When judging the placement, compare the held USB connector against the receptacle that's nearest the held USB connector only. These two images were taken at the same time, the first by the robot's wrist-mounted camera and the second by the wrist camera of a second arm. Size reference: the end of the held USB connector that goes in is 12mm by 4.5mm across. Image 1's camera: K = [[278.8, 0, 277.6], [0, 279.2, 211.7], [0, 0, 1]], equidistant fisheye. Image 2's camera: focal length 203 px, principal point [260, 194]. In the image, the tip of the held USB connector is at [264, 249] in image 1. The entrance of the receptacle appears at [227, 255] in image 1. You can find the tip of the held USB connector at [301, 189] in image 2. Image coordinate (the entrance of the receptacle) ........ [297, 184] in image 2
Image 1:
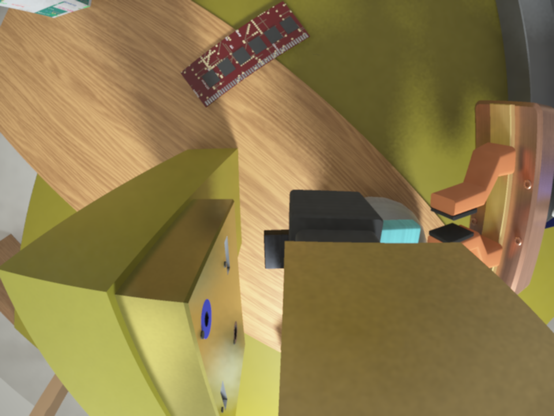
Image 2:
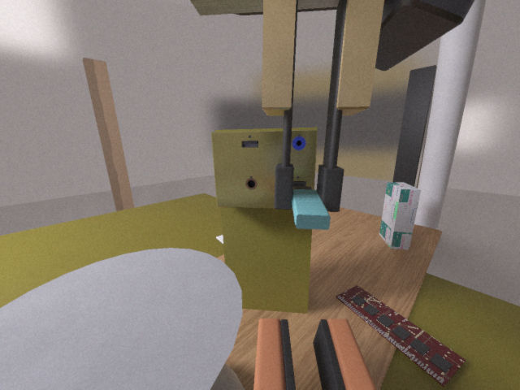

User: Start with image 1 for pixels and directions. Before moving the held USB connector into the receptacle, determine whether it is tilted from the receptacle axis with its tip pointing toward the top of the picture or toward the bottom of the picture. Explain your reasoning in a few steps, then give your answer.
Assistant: Tip at [264, 249]
50 mm back along its center line: [408, 242]
If it were straight, that would be at [411, 248]
The difference has a component of 6.2 px toward the top of the picture
At about 2.88 px/mm, that's 6.2 / 2.88 = 2.2 mm
Its tail end leans asin(2.2 / 50) = 3° that way, so its tip points toward the bottom of the picture
Answer: Down
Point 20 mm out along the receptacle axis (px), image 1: [289, 257]
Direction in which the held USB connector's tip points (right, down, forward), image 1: [-1.00, 0.03, -0.03]
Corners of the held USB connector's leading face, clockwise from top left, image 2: [293, 185], [310, 186], [310, 192], [292, 191]
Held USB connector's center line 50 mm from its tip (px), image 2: [312, 220]
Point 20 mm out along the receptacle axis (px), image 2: [299, 190]
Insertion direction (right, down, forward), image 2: [0.12, -0.27, 0.96]
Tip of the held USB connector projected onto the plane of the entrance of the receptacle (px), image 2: [300, 185]
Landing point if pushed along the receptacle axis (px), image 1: [227, 248]
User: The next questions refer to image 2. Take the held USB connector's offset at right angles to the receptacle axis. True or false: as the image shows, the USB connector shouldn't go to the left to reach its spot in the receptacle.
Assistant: False
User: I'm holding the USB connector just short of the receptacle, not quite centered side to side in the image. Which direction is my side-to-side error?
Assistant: Rightward.
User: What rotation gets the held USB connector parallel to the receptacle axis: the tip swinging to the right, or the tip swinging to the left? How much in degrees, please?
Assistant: Right, 1°
